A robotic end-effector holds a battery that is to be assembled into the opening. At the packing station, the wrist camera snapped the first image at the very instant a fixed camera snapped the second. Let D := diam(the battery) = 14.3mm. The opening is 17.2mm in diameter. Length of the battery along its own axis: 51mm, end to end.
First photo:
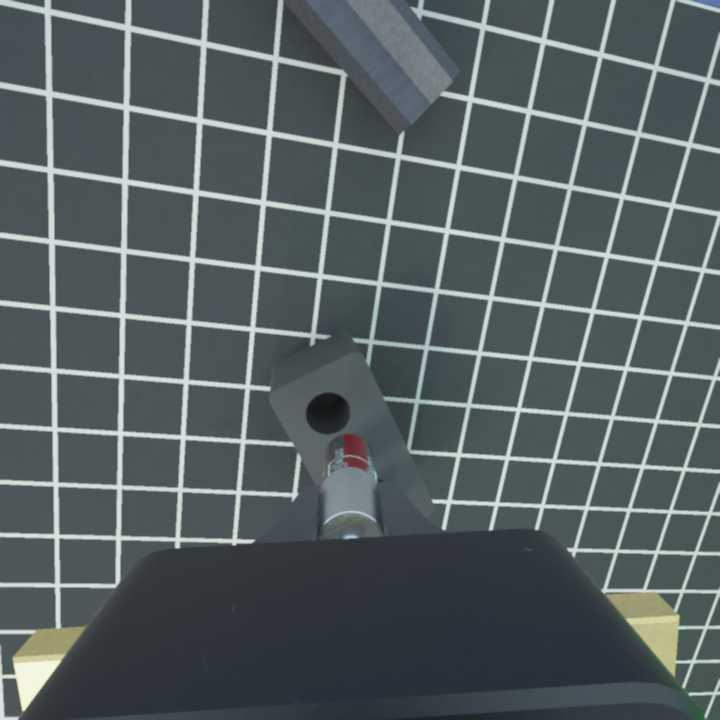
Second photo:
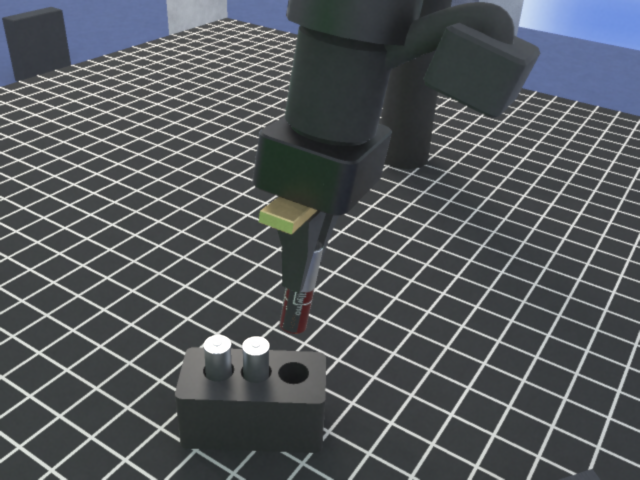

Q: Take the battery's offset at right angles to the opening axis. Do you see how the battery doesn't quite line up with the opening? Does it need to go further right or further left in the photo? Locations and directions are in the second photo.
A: It needs to go further right.

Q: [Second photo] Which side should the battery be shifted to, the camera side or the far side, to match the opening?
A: The far side, 2.9 mm.

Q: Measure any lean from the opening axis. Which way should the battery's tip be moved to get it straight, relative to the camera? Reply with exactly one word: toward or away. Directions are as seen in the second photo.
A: away

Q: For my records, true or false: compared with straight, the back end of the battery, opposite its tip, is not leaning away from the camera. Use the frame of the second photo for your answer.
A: False

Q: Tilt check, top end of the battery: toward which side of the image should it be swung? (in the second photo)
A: Left

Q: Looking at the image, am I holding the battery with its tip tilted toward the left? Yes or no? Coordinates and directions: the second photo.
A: Yes

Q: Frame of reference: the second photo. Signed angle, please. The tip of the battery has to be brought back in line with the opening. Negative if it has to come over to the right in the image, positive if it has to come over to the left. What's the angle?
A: -8°
